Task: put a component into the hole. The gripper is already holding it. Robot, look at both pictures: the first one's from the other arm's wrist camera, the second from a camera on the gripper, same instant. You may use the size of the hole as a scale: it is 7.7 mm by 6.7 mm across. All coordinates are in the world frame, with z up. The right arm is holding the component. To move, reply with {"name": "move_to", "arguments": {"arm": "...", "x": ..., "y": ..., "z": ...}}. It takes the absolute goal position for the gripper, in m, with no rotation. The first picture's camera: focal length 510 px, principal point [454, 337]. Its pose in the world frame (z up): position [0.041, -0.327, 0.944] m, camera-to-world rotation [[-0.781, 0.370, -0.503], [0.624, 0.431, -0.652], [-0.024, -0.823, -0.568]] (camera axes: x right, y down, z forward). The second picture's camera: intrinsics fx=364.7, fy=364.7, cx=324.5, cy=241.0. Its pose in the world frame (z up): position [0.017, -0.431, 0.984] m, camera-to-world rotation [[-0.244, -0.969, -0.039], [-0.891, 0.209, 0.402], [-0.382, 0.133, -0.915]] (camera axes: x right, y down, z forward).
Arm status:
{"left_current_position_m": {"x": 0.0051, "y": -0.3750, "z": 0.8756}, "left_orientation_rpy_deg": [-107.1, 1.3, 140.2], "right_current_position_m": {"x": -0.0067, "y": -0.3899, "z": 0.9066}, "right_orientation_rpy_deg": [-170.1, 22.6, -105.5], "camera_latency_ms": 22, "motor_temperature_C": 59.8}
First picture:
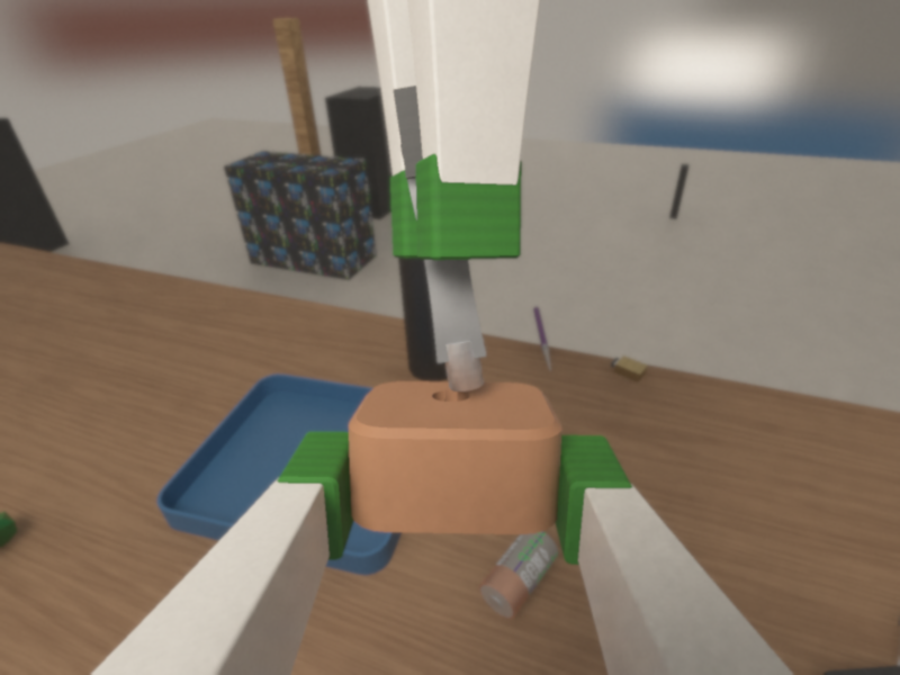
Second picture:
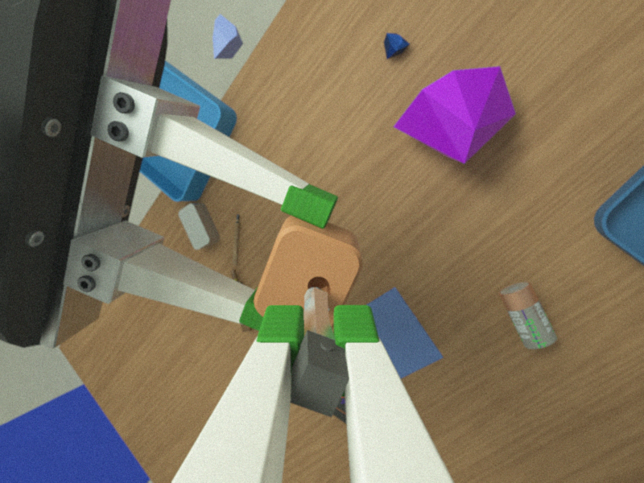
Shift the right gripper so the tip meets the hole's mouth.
{"name": "move_to", "arguments": {"arm": "right", "x": -0.0041, "y": -0.3912, "z": 0.9050}}
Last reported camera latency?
22 ms
